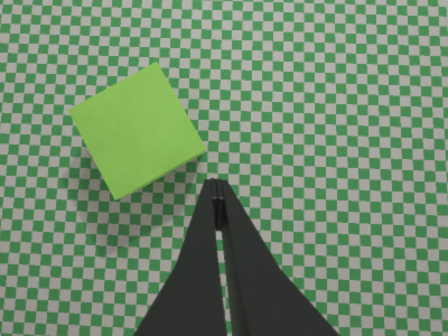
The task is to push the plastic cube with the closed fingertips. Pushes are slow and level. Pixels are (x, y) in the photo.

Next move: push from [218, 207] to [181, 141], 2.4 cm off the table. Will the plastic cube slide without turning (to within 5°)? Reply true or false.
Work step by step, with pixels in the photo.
In the photo, it goes mostly up.
The center of mass is at [143, 134].
The push's line passes right of the center of mass.
Pushing up, right of the center of mass, turns it counterclockwise.
Answer: false
